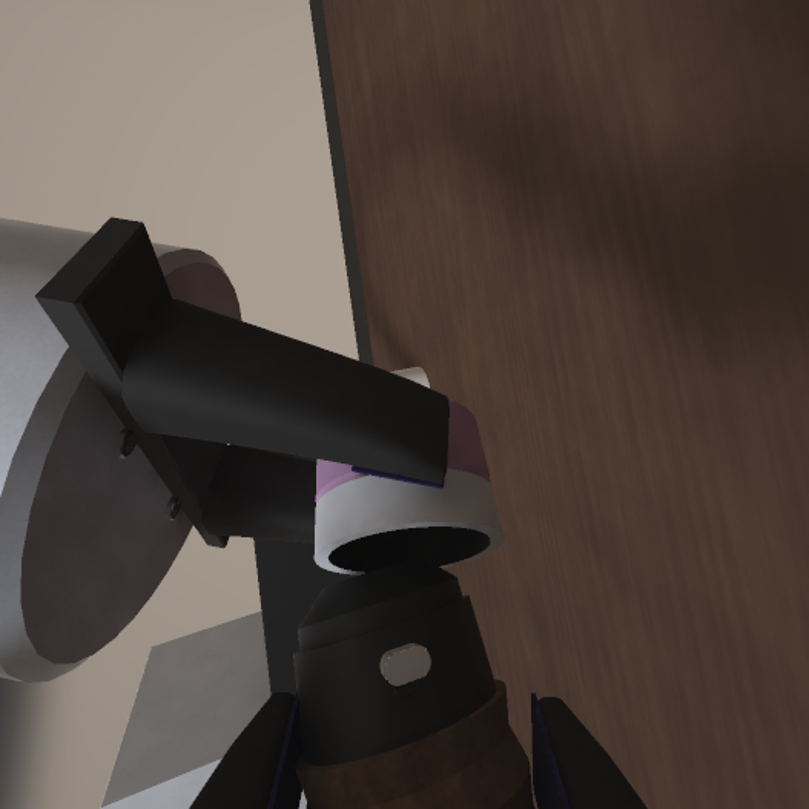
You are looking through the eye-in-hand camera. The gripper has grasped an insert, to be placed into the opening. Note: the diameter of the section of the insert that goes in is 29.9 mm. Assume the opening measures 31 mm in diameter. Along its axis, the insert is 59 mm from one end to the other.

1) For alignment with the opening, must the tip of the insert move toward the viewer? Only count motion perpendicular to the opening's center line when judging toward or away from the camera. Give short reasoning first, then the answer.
Tip at [373, 573], opening at [410, 552]
Gap along the axis ≈ 2.3 mm
Pushed straight in, it lands at [373, 558]
Its miss has a component of 2.8 px away from the viewer
Scale that way ≈ 1.34 px/mm
Offset = 2.8 / 1.34 = 2.1 mm
Answer: yes
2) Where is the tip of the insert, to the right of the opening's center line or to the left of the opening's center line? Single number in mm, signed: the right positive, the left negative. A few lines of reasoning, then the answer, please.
Tip at [373, 573], opening at [410, 552]
Gap along the axis ≈ 2.3 mm
Pushed straight in, it lands at [373, 558]
Its miss has a component of 37.4 px to the left
Scale that way ≈ 5.23 px/mm
Offset = 37.4 / 5.23 = 7.2 mm
Answer: -7.2
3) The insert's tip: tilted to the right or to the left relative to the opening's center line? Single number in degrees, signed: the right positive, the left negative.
-10
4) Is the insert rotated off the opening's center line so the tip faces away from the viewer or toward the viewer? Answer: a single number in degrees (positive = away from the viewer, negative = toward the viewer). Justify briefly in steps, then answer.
If it were straight, the insert would be seen about 79° from end-on
It's seen about 88° from end-on
Its back end leans 88 - 79 = 9° away from the viewer, so its tip points toward the viewer
Answer: -9
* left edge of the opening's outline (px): [328, 560]
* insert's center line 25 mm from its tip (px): [411, 762]
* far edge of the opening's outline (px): [409, 571]
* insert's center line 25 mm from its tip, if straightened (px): [384, 773]
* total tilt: 13 deg
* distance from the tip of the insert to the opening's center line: 7.4 mm
